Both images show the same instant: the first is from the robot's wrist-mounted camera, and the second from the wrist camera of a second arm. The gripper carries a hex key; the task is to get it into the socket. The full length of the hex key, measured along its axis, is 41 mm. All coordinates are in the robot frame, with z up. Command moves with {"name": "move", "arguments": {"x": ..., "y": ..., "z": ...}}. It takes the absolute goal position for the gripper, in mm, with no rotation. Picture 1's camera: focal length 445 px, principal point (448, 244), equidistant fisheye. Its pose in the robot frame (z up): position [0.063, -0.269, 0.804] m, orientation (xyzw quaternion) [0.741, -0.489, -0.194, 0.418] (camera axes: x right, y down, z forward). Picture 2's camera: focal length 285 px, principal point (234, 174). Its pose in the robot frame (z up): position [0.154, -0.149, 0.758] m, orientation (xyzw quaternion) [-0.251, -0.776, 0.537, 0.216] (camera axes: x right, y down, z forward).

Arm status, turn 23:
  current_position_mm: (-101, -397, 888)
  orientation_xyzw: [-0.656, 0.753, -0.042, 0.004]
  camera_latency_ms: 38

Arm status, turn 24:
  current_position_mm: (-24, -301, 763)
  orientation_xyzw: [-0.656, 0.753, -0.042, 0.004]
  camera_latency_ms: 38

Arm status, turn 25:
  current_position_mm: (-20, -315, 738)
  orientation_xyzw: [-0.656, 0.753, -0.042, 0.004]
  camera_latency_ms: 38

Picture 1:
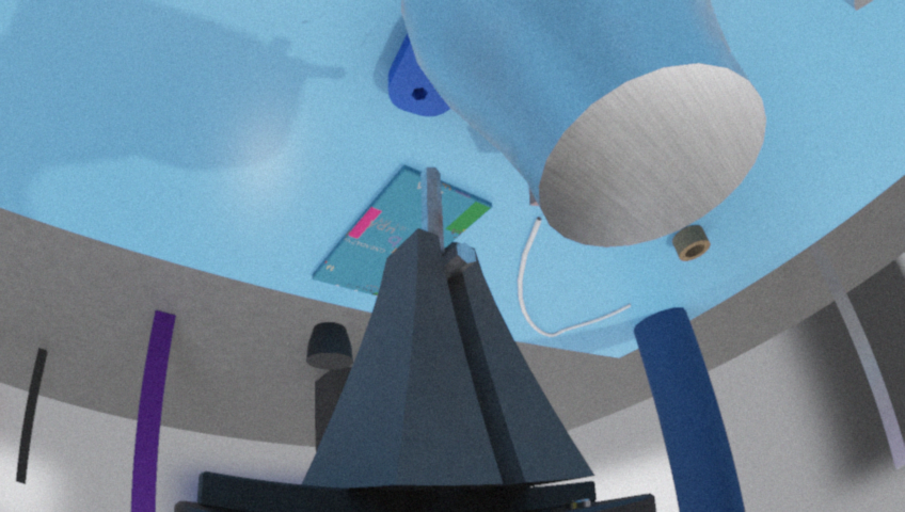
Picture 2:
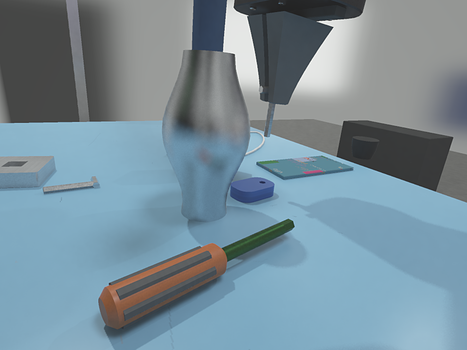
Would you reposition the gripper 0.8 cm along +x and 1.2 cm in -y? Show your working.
Now at (-20, -315, 738)
Move by (8, -12, 0)
x: -20 + 8 = -12
y: -315 - 12 = -327
z: 738 + 0 = 738
Answer: {"name": "move", "arguments": {"x": -12, "y": -327, "z": 738}}

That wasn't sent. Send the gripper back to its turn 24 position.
{"name": "move", "arguments": {"x": -24, "y": -301, "z": 763}}
